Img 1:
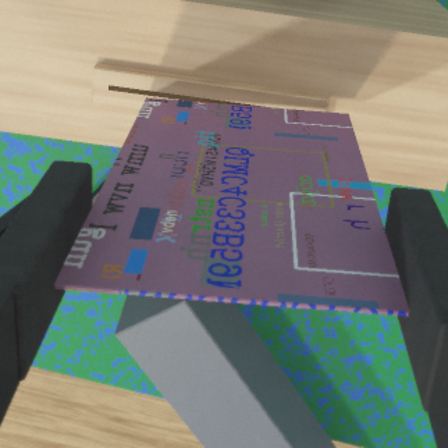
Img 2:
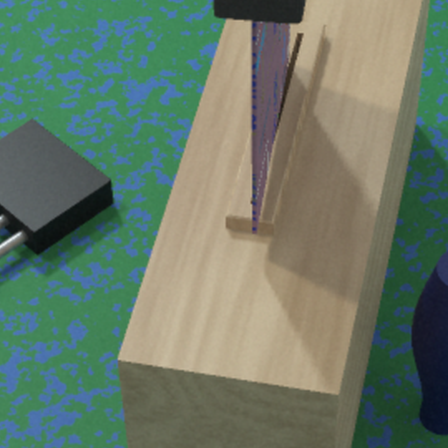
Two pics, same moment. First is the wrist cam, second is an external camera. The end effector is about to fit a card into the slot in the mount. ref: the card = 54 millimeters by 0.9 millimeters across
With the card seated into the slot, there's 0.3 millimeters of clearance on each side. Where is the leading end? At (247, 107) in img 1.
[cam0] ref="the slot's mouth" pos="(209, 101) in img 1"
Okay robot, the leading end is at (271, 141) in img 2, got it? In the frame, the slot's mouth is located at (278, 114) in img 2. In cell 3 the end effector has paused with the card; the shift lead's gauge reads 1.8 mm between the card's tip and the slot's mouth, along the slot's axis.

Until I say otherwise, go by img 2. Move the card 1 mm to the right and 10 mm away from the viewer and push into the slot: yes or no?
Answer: No. Turn the card 3° clockwise, as seen from its back end. Then make that move, and guide it straight in.

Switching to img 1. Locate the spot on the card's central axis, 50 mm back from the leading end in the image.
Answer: (240, 192)

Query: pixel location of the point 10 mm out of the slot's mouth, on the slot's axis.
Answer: (206, 114)

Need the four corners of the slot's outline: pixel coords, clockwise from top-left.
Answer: (111, 85), (306, 112), (305, 117), (111, 90)

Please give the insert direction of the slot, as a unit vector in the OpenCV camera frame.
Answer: [0.02, -0.38, 0.93]

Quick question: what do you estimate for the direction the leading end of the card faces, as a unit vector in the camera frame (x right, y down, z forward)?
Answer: [0.02, -0.38, 0.93]

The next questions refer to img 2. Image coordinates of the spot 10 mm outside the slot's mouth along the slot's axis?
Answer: (278, 79)

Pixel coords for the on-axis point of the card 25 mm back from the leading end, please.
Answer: (272, 50)

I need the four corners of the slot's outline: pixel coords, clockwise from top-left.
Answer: (296, 35), (303, 36), (257, 201), (250, 200)

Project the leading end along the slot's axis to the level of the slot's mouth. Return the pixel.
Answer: (271, 147)

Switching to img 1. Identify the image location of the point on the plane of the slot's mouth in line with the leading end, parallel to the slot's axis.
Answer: (247, 104)

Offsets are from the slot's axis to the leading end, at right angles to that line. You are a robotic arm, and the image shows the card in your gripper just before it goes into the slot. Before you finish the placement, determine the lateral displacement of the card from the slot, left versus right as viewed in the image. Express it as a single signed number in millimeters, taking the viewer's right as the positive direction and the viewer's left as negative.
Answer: +10 mm

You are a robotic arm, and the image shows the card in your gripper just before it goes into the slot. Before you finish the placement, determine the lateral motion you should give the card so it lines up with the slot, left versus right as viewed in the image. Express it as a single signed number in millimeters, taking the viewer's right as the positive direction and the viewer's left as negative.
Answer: -10 mm
